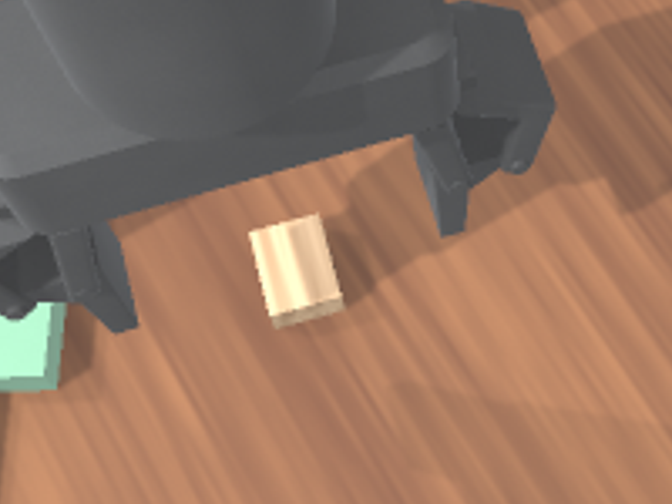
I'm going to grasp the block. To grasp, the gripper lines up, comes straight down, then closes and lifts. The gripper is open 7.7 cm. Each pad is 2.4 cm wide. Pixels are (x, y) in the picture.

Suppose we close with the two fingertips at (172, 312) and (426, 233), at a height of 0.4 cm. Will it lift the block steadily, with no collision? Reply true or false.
true
